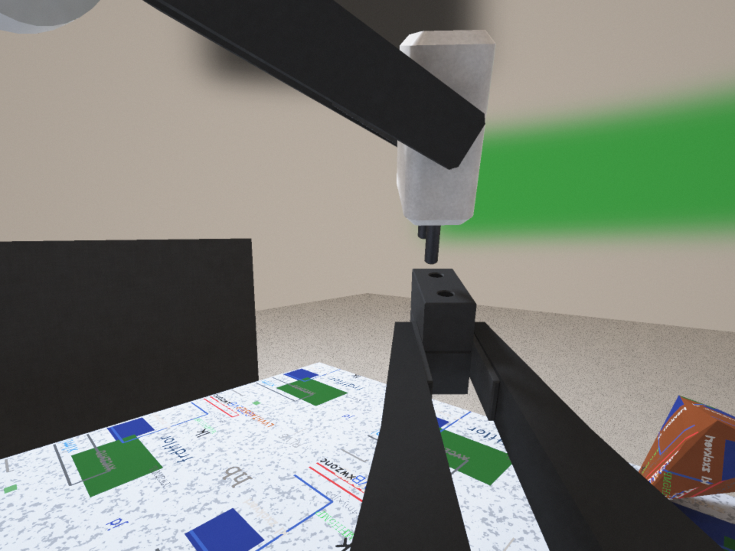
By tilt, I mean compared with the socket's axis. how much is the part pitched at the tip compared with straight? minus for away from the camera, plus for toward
-12°
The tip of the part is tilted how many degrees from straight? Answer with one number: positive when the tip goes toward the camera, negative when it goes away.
-12°
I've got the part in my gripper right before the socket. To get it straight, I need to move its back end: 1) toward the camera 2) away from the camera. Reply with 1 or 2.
2
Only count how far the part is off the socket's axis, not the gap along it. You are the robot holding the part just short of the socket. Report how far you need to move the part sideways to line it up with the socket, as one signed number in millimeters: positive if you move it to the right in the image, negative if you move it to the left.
+5 mm
